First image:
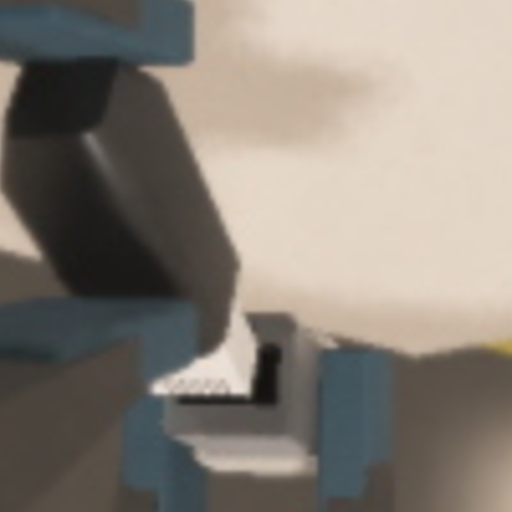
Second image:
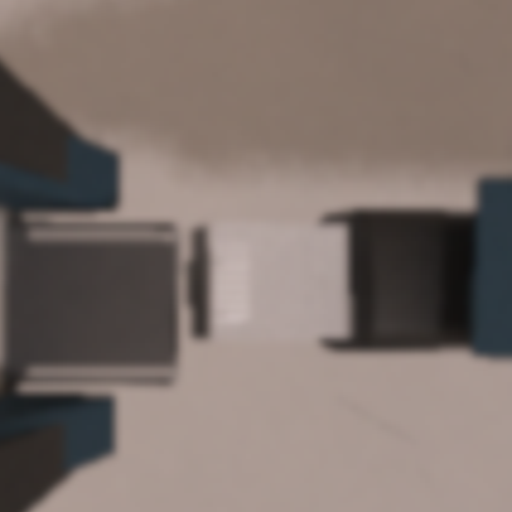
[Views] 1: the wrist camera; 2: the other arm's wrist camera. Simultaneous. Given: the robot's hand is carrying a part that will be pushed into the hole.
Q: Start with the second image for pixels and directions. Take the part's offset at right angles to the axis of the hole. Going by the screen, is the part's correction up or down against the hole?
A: The correction is down on the screen.
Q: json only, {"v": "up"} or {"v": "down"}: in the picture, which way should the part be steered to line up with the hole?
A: {"v": "down"}
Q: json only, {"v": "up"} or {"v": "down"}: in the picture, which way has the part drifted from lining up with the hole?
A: {"v": "up"}
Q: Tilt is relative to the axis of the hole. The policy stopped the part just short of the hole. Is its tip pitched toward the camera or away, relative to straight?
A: Its tip is pitched toward the camera.
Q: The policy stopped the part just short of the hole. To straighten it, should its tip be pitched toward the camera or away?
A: Its tip should be pitched away from the camera.
